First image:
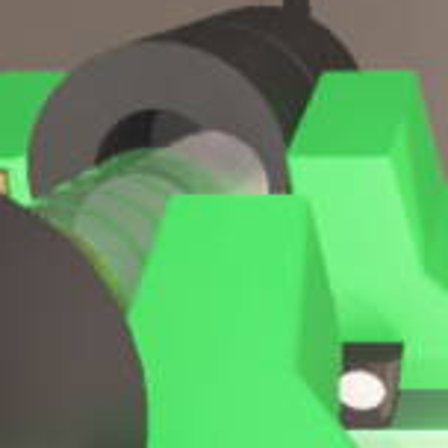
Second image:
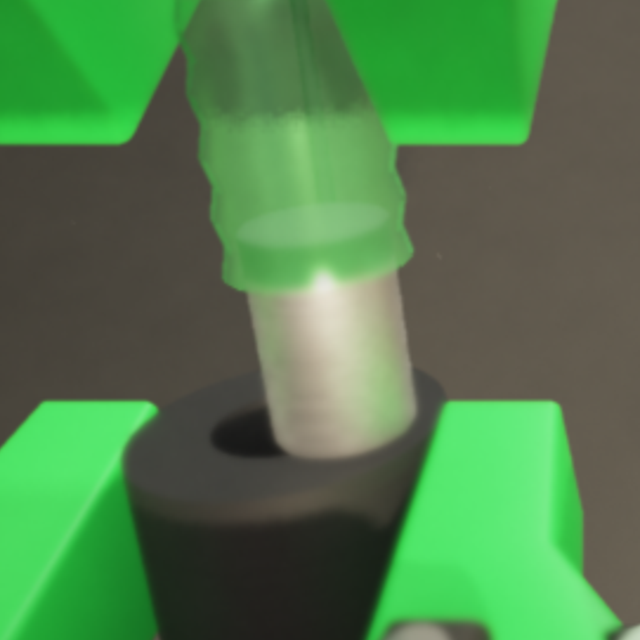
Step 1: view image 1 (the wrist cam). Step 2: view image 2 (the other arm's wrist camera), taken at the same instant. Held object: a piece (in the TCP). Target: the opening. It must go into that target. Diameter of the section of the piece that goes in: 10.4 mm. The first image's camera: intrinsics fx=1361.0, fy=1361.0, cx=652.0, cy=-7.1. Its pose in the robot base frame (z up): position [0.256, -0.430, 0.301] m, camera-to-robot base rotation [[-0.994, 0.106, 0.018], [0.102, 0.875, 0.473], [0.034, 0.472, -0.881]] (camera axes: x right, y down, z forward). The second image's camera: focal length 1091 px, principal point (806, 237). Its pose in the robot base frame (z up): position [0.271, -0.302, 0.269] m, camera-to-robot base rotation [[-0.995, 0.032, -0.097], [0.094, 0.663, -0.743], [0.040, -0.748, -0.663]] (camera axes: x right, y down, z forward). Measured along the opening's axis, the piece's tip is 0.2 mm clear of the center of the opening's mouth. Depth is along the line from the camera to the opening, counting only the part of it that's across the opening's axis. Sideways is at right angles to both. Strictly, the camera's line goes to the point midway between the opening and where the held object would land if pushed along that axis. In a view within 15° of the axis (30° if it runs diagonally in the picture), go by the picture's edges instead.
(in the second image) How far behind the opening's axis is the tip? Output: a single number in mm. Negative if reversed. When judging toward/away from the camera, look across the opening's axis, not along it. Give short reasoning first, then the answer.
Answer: The second image: tip at (347, 426), opening at (291, 421)
The first image: tip at (212, 186), opening at (157, 172)
Let g be the gap along the axis, d the offset away from the second image's camera, and s the offset to the right in the second image
s ≈ 4.0 mm
In the second image it looks -1.3 mm out along the axis: 0.9 g + 0.43 d - 0.01 s = -1.3
In the first image it looks 3.7 mm across the axis (down is positive): -1.0 d + 0.07 s = 3.7
Solving: g = 0.2 mm, d = -3.4 mm
So: -3.4
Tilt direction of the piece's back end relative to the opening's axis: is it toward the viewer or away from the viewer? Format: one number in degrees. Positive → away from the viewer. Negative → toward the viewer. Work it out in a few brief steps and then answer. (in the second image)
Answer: If it were straight, the piece would be seen about 64° from end-on
It's seen about 64° from end-on
Its back end leans 64 - 64 = 0°
So: 0
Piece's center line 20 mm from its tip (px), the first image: (124, 250)
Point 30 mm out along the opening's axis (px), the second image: (229, 49)
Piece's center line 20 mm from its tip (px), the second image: (308, 185)
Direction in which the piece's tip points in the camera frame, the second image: [0.01, 0.94, 0.33]
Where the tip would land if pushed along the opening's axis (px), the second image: (348, 429)
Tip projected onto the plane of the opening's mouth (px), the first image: (213, 185)
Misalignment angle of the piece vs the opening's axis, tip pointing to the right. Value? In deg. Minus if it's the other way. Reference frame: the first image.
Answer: 1
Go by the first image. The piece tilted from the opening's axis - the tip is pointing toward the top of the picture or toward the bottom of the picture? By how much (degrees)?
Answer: Up, 1 degree
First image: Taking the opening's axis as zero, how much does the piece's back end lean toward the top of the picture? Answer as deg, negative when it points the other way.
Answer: -1
